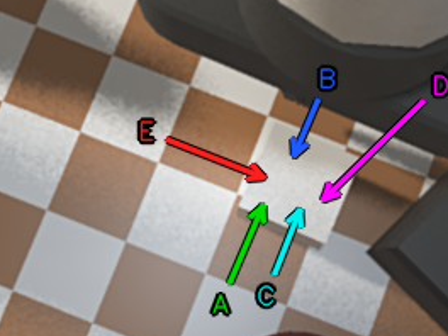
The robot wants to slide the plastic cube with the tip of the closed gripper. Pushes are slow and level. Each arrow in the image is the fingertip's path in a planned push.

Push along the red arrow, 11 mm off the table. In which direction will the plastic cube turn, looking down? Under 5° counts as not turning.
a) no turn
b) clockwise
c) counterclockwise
a
